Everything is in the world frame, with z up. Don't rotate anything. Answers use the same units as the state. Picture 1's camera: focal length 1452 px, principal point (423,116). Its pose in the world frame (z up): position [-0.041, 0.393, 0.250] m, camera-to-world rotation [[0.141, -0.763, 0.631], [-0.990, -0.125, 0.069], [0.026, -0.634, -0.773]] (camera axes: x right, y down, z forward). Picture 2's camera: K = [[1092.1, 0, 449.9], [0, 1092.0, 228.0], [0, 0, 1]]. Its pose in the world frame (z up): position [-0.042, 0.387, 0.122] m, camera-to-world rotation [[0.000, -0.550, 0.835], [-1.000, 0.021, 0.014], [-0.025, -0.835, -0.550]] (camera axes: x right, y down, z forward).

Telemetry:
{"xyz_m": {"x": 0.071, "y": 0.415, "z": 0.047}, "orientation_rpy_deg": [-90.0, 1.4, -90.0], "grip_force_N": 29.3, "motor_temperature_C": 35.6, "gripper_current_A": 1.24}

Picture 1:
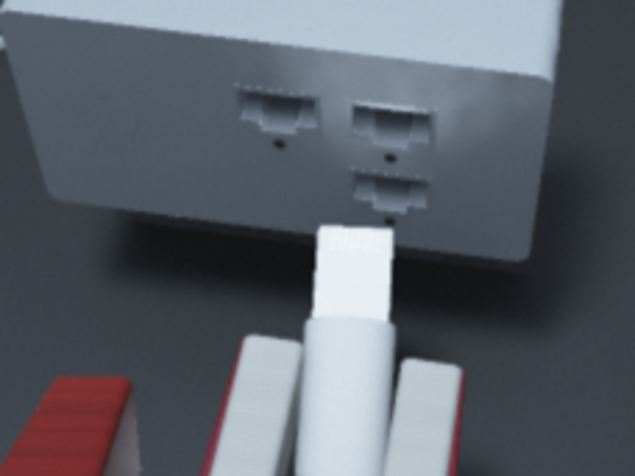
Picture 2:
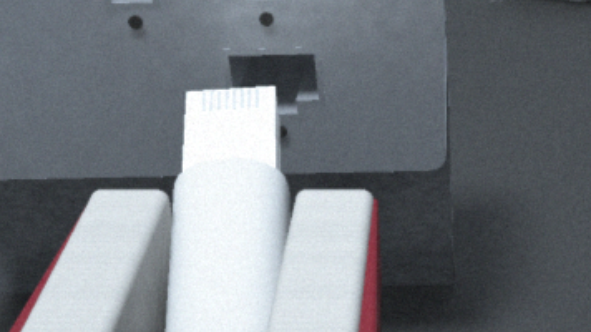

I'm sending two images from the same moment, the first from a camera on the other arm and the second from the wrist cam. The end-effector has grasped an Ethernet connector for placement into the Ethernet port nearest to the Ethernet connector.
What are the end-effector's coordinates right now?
{"x": 0.071, "y": 0.415, "z": 0.047}

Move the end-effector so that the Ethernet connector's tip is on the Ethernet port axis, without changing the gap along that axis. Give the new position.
{"x": 0.071, "y": 0.411, "z": 0.046}

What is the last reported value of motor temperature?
35.6 C

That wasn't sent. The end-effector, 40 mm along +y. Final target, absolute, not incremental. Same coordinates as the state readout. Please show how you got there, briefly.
Now at {"x": 0.071, "y": 0.415, "z": 0.047}
Move by {"x": 0.000, "y": 0.040, "z": 0.000}
x: 0.071 + 0.000 = 0.071
y: 0.415 + 0.040 = 0.455
z: 0.047 + 0.000 = 0.047
Answer: {"x": 0.071, "y": 0.455, "z": 0.047}
